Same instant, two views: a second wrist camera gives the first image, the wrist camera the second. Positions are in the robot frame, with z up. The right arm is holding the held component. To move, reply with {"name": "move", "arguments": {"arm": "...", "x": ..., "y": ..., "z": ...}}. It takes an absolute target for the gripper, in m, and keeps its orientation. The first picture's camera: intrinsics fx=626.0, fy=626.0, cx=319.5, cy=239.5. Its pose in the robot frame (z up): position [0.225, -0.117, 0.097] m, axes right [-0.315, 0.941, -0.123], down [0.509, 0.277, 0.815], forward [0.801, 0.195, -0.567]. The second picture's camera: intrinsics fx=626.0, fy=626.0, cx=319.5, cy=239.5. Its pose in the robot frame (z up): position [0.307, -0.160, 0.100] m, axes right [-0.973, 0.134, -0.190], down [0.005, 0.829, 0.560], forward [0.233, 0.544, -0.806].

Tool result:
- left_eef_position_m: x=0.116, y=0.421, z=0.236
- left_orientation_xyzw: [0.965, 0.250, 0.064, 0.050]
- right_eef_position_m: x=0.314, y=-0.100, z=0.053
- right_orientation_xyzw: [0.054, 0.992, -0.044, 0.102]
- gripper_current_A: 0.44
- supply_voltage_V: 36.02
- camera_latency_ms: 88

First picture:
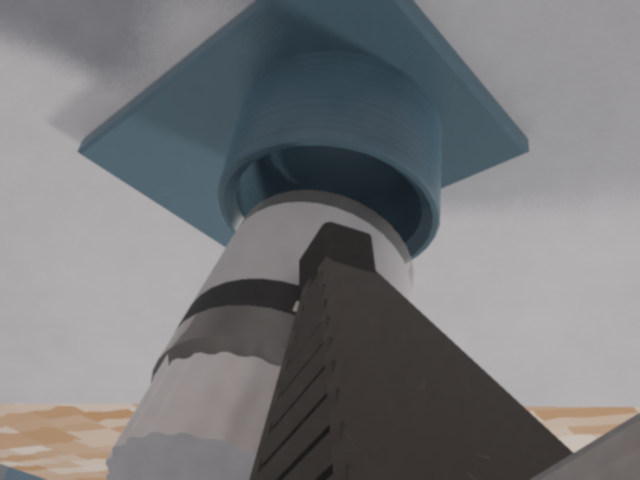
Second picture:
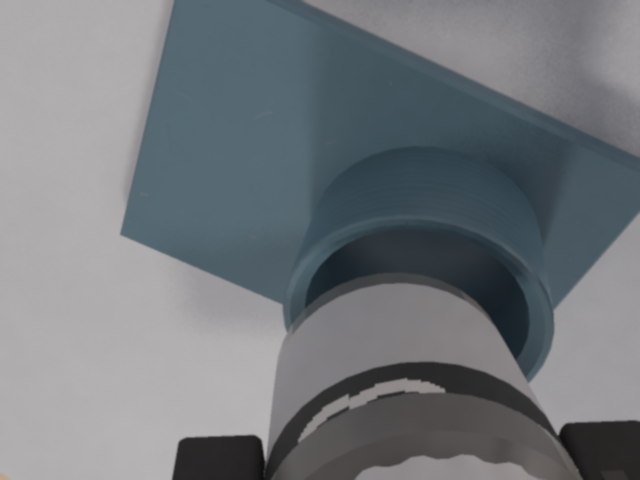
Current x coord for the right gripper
0.314 m
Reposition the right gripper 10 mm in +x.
{"name": "move", "arguments": {"arm": "right", "x": 0.324, "y": -0.100, "z": 0.053}}
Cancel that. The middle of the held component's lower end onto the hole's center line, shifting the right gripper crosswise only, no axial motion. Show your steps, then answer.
Now at x=0.314, y=-0.100, z=0.053
Move by x=-0.003, y=-0.002, z=0.000
x: 0.314 - 0.003 = 0.311
y: -0.100 - 0.002 = -0.102
z: 0.053 + 0.000 = 0.053
Answer: {"name": "move", "arguments": {"arm": "right", "x": 0.311, "y": -0.102, "z": 0.053}}
